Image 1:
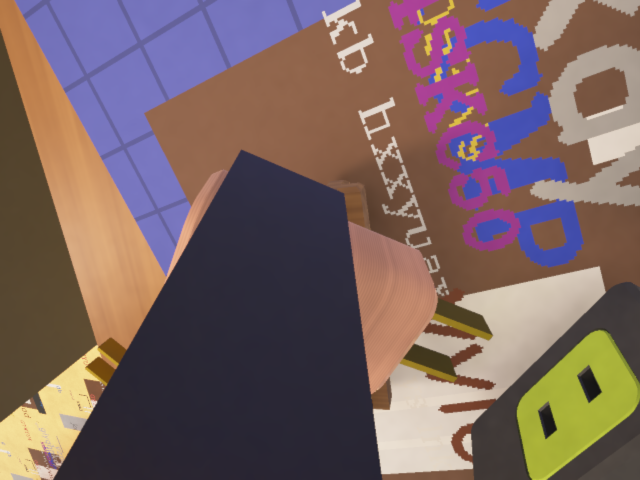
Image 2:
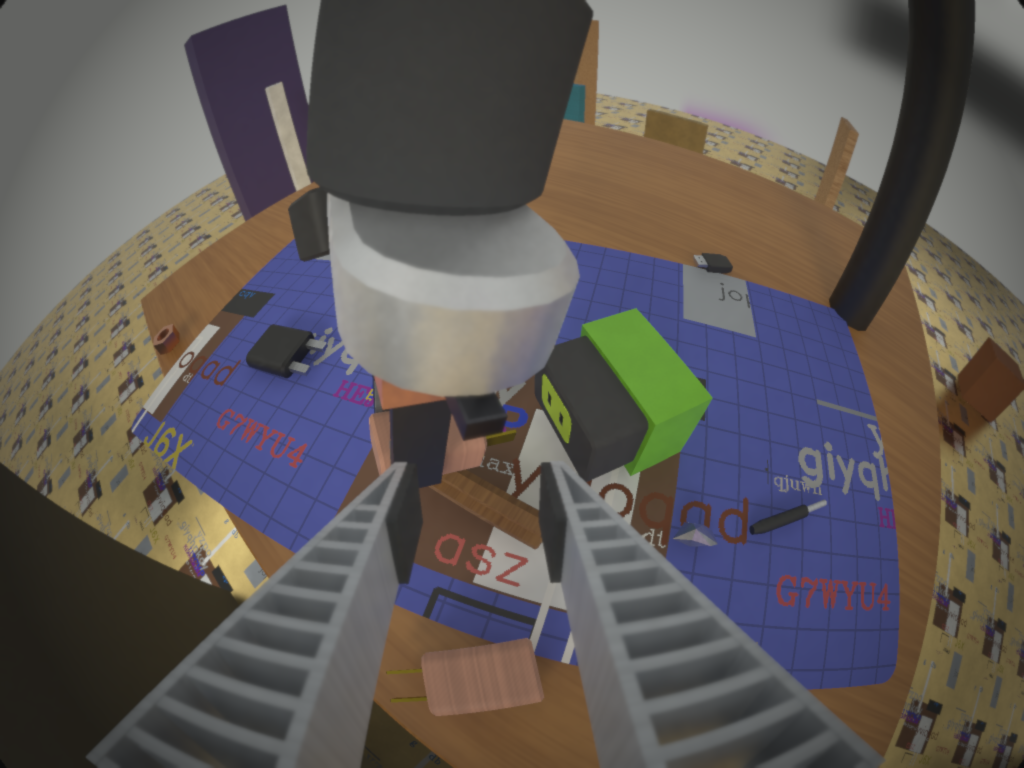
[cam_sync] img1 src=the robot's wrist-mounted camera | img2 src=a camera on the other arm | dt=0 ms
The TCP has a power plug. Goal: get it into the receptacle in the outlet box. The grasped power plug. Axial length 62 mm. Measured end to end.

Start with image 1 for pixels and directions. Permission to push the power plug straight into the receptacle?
No. Swing the power plug's tail end 8.9 deg toward the top of the picture and 13.9 deg away from the viewer, pivoting on its tip. Shift the power plug 0.8 mm toward the top of the picture and 1.1 mm away from the viewer. Then guide it straight in.
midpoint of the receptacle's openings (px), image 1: (567, 402)
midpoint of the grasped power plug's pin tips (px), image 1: (469, 349)
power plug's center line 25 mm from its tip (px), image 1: (364, 310)
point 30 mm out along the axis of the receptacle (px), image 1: (442, 329)
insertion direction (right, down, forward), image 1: [0.86, 0.50, -0.05]
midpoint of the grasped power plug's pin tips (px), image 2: (509, 424)
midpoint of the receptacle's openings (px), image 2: (555, 408)
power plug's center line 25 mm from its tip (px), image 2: (458, 434)
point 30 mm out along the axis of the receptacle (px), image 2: (496, 430)
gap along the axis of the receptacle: 23.5 mm
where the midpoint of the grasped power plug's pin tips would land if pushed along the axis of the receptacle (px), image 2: (555, 407)
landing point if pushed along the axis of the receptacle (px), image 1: (568, 407)
